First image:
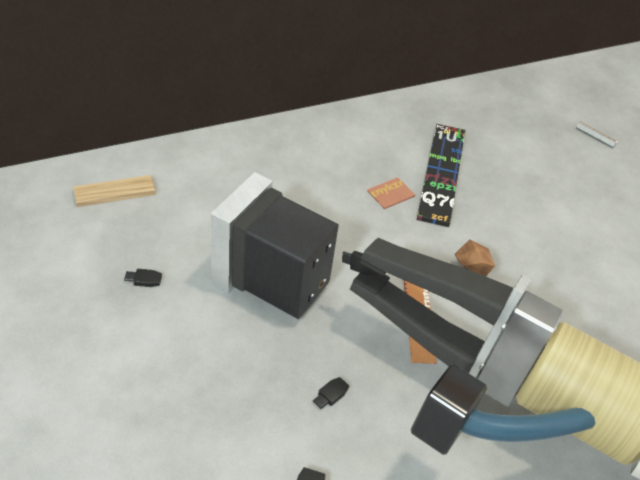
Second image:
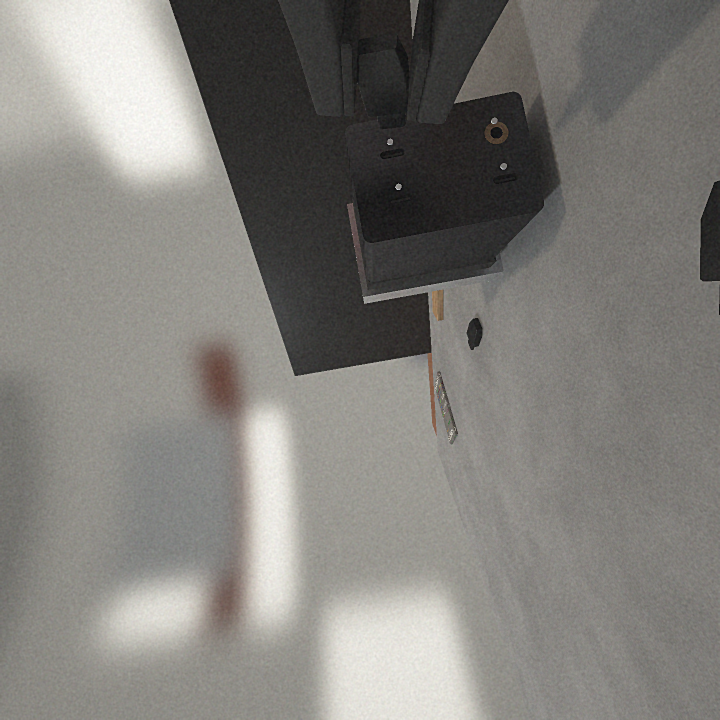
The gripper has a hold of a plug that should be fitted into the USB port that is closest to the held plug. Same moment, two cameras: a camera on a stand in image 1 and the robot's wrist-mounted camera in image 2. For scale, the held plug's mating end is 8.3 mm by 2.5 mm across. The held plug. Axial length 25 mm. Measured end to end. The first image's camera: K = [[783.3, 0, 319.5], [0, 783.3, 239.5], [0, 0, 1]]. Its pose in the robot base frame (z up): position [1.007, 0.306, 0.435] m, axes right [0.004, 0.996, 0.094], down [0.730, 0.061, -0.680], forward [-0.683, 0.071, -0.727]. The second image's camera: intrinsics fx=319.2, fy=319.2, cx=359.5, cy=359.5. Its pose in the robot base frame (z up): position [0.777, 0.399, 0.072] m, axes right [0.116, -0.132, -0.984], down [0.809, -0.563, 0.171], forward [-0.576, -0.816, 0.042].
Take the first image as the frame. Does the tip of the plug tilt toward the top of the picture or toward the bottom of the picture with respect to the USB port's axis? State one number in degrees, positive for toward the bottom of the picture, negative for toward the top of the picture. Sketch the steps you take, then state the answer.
Tip at [342, 256]
10 mm back along its center line: [356, 261]
If it were straight, that would be at [355, 263]
The difference has a component of 2.1 px toward the top of the picture
At about 1.53 px/mm, that's 2.1 / 1.53 = 1.4 mm
Its tail end leans asin(1.4 / 10) = 8° that way, so its tip points toward the bottom of the picture
=> 8

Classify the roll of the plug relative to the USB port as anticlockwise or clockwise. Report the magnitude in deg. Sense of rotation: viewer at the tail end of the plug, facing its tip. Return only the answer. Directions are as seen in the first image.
Clockwise, 14°

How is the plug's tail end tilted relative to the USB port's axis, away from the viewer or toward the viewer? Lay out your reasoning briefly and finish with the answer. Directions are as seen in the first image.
If it were straight, the plug would be seen about 75° from end-on
It's seen about 67° from end-on
Its tail end leans 75 - 67 = 8° toward the viewer, so its tip points away from the viewer
=> Toward
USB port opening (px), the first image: [326, 249]
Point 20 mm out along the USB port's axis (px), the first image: [352, 262]
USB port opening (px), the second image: [392, 153]
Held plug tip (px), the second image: [392, 124]
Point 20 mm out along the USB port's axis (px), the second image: [395, 104]
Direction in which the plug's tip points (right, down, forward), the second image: [0.24, 0.03, 0.97]
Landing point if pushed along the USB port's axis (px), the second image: [390, 152]
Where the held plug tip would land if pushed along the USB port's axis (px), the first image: [327, 248]
